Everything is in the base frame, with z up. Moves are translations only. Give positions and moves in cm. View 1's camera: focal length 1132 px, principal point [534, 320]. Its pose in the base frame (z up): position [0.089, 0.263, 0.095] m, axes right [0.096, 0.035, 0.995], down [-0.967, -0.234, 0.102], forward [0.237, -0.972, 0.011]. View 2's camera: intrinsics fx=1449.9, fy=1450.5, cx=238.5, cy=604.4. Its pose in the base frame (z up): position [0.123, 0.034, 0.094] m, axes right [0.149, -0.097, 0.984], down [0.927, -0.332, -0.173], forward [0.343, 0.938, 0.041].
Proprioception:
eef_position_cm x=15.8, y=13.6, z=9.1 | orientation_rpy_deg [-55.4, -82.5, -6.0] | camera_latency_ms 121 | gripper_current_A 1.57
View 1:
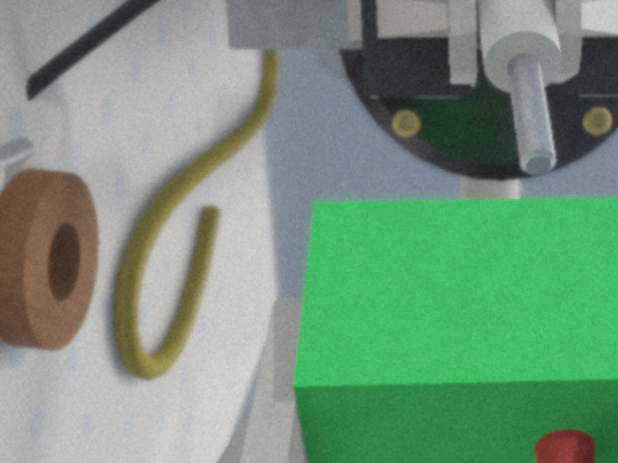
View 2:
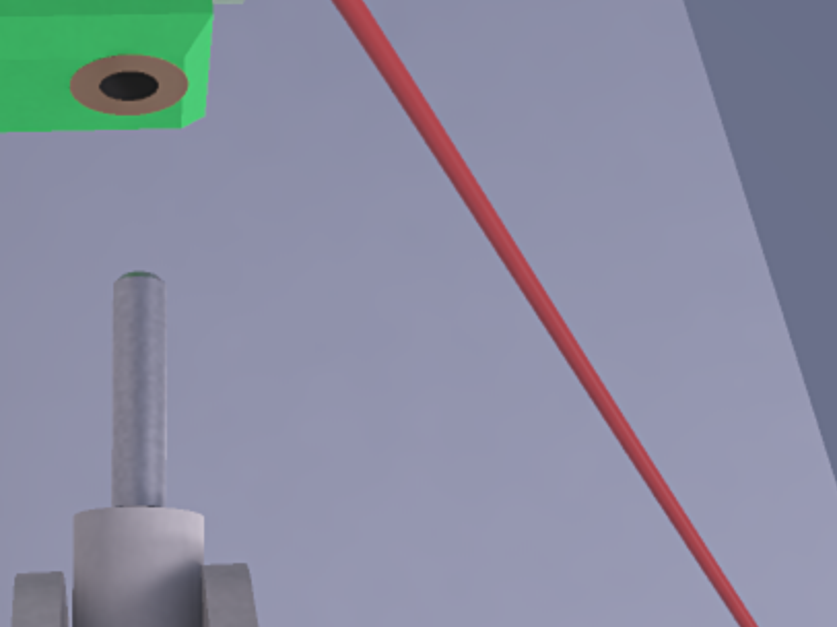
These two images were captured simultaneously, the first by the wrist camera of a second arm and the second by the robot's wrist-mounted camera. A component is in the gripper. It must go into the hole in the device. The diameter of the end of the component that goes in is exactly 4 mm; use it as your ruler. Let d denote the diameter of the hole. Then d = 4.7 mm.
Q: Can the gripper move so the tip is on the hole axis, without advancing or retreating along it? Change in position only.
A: x=0.1, y=0.2, z=0.0
